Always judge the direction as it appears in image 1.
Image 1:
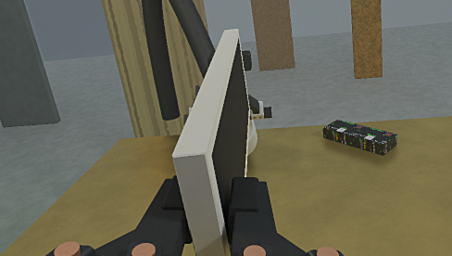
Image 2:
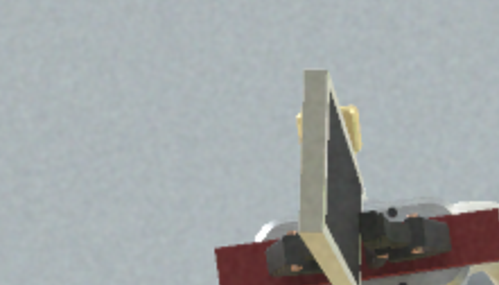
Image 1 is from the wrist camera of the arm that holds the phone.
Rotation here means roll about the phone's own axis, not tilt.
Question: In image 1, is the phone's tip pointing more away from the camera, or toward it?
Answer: away
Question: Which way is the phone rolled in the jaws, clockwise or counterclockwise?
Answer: counterclockwise
